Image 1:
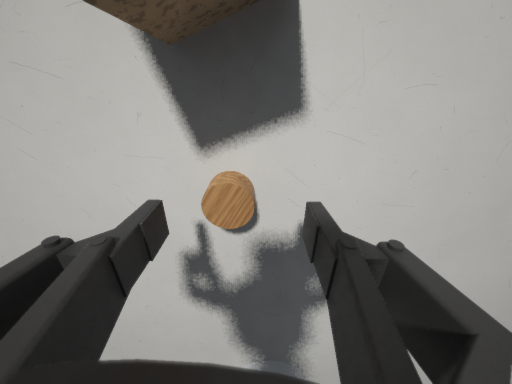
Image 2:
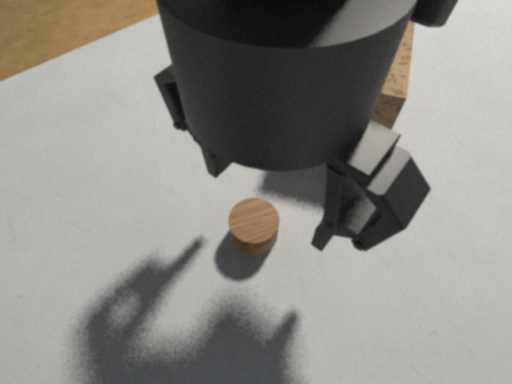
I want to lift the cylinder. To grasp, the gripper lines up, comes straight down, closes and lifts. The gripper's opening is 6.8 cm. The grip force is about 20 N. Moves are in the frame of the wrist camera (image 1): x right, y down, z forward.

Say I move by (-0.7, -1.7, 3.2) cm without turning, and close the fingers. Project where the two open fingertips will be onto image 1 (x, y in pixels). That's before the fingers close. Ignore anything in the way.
(176, 184) and (281, 185)

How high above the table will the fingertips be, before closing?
0.7 cm

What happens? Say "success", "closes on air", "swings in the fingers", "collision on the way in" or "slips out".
success

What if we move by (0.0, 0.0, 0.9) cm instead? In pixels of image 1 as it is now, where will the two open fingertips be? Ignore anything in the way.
(173, 214) and (300, 216)

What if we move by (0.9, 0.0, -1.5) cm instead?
(171, 221) and (333, 223)
